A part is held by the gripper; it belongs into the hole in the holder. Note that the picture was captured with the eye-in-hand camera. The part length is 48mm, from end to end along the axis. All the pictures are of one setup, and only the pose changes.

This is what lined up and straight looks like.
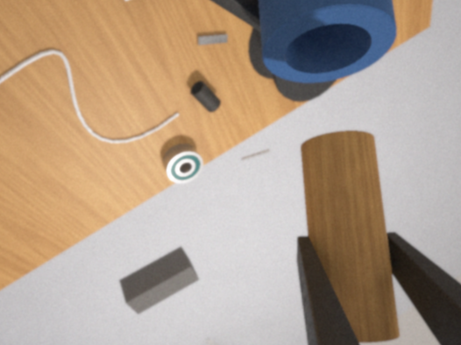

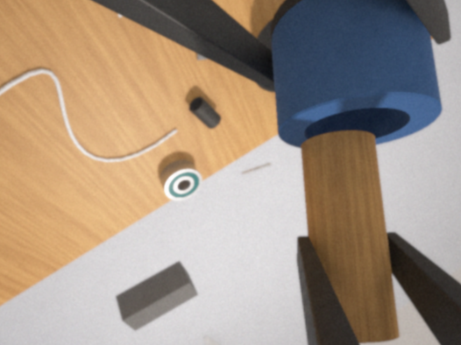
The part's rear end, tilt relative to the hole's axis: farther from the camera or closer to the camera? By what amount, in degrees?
closer, 1°

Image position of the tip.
(336, 143)

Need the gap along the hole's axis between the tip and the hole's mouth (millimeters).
0.3 mm

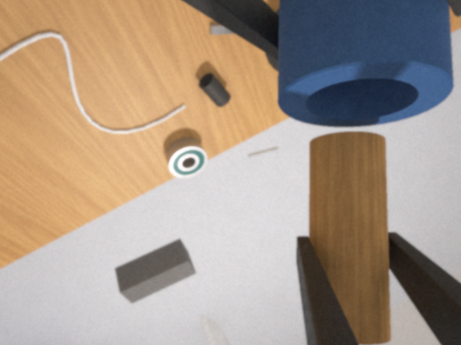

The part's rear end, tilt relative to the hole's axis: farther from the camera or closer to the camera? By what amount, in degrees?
0°

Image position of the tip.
(346, 142)

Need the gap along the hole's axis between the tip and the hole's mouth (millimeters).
5.2 mm

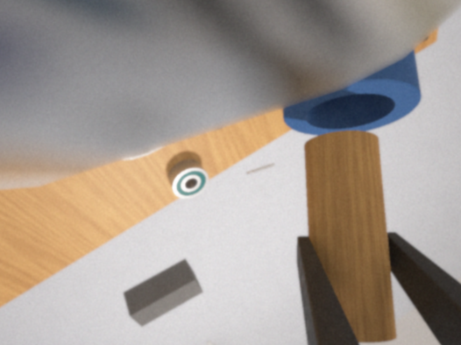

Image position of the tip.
(340, 143)

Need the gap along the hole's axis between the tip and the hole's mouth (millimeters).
9.6 mm

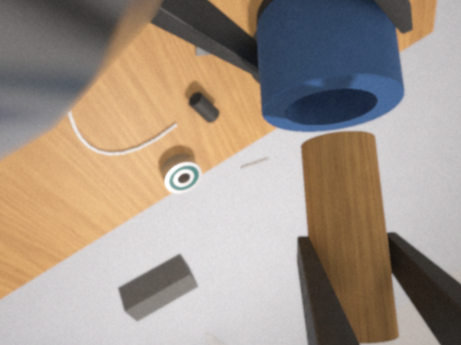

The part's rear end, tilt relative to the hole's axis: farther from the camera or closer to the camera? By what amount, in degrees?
0°

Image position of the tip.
(337, 143)

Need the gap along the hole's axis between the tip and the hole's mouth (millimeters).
9.1 mm

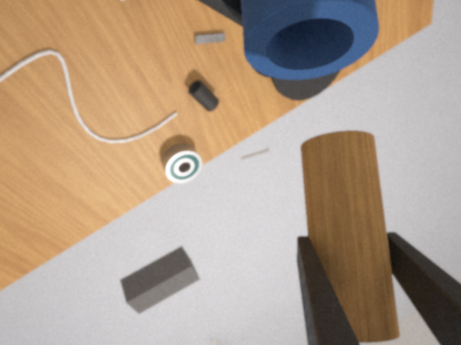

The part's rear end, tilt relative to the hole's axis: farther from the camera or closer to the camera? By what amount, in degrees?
0°

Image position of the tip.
(336, 143)

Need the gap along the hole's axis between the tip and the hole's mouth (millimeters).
27.8 mm

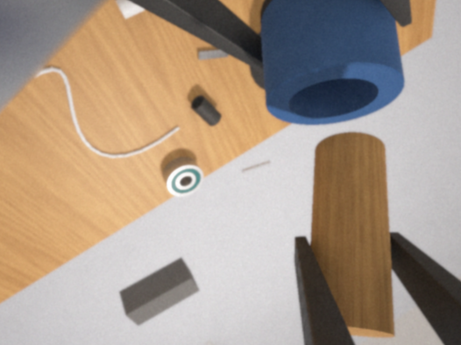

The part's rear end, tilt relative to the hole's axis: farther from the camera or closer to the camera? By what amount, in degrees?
closer, 16°

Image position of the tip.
(349, 151)

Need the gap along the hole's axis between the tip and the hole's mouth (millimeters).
13.0 mm

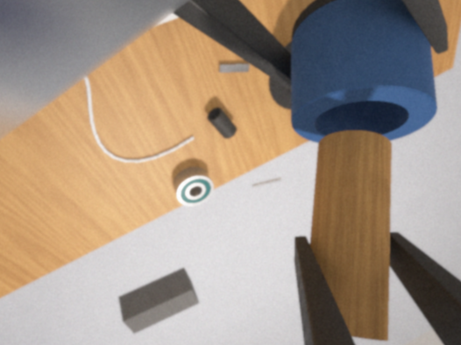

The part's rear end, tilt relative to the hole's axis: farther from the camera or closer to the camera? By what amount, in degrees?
closer, 4°

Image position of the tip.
(353, 146)

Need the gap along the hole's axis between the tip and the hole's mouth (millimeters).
5.8 mm
